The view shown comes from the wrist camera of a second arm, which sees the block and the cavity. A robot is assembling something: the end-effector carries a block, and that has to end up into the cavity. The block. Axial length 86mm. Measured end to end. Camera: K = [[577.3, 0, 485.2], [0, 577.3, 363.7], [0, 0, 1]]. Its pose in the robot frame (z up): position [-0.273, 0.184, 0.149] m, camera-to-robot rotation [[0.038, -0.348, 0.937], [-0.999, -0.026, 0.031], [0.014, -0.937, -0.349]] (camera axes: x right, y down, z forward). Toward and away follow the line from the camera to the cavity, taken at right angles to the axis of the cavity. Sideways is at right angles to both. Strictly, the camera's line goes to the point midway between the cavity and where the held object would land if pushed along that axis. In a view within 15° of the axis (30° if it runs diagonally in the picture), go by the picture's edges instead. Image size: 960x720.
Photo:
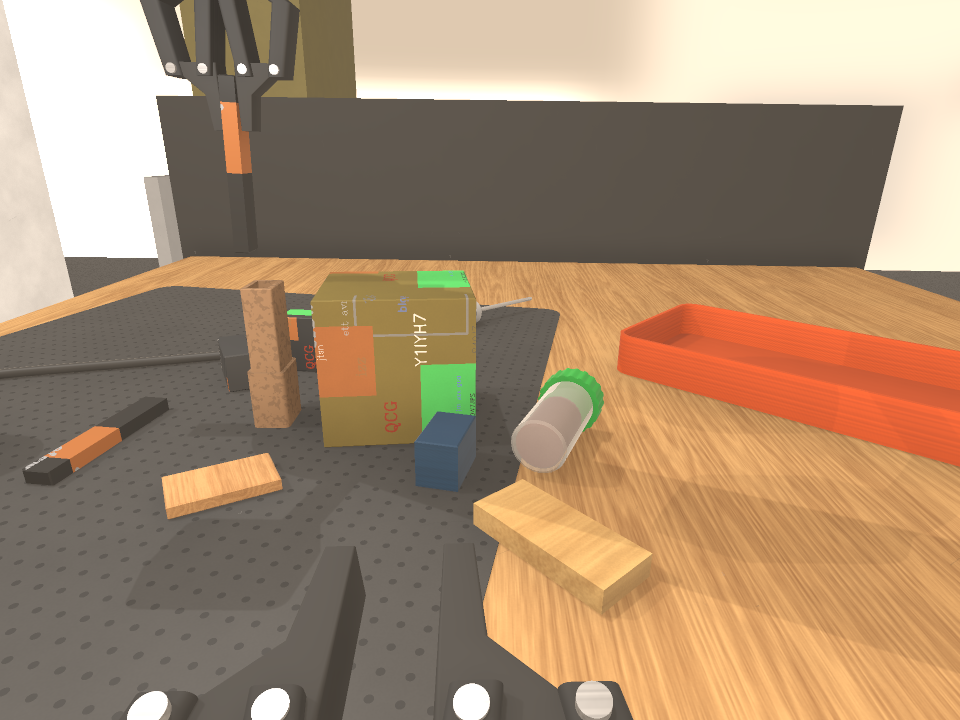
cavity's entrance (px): (262, 284)
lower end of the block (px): (246, 251)
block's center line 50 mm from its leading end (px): (237, 153)
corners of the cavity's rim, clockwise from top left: (246, 287), (257, 280), (277, 281), (267, 288)
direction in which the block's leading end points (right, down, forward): [-0.06, 0.94, 0.35]
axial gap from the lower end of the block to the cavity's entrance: 16.1 mm
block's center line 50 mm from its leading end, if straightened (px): (233, 152)
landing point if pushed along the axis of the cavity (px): (250, 280)
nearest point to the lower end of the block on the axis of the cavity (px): (258, 254)
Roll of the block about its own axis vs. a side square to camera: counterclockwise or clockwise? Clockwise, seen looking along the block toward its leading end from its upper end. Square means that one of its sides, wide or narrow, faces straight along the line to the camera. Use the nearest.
clockwise
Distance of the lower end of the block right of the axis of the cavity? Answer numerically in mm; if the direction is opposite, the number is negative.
-5.9
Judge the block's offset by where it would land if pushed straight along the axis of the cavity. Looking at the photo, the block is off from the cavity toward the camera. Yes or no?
No
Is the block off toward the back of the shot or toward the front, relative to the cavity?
Toward the back
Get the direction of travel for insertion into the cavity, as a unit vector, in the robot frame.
[0.00, 0.00, -1.00]
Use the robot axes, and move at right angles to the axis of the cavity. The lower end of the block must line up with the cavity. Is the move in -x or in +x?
-x
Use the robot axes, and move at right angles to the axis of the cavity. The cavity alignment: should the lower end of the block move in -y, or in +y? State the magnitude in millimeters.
-y, 10.4 mm
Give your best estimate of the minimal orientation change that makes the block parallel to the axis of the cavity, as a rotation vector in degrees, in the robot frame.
[-2, 0, 0]
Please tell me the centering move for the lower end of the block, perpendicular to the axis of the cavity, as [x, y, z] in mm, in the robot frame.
[-8.9, -10.4, 0.0]
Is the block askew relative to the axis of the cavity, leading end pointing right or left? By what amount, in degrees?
left, 2°
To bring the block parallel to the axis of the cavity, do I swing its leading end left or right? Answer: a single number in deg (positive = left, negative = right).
-2
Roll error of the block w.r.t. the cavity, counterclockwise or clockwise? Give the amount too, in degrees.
0°
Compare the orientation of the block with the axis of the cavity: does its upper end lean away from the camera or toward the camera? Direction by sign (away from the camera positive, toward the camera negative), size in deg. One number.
-1
